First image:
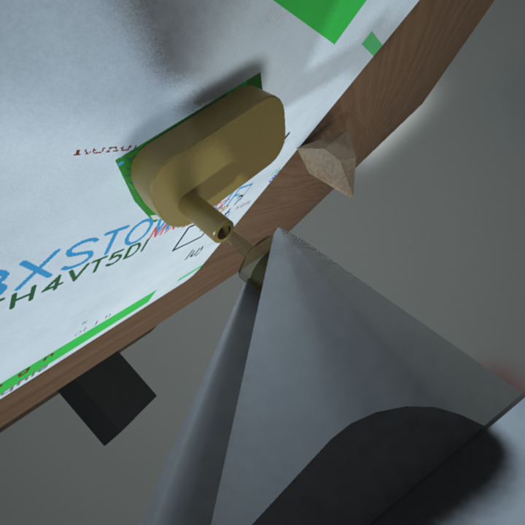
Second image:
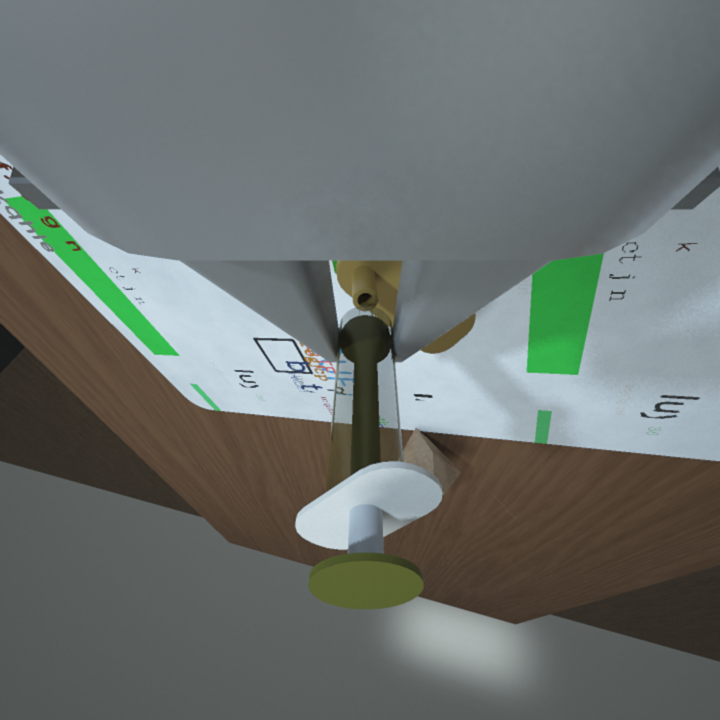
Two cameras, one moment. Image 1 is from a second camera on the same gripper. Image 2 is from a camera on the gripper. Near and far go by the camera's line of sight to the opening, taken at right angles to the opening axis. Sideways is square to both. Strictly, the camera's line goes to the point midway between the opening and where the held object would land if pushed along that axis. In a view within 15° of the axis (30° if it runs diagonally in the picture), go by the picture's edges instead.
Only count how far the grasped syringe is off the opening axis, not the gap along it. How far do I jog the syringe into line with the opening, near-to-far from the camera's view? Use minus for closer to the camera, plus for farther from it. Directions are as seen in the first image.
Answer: -1.4 mm
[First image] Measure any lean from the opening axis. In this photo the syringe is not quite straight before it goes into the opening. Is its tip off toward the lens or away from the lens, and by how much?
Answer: Toward the lens, 6°
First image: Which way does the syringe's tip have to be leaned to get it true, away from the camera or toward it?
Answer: Away
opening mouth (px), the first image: [224, 232]
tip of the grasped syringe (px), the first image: [231, 236]
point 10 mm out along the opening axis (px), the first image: [243, 247]
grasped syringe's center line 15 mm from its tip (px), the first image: [262, 261]
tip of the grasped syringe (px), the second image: [365, 307]
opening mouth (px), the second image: [365, 300]
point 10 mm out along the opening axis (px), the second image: [366, 313]
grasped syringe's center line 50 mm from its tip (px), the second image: [365, 407]
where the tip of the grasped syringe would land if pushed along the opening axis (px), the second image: [365, 303]
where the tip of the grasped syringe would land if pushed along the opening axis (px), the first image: [227, 232]
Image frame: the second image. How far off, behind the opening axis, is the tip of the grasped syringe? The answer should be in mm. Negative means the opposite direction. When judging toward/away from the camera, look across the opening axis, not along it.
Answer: +1.5
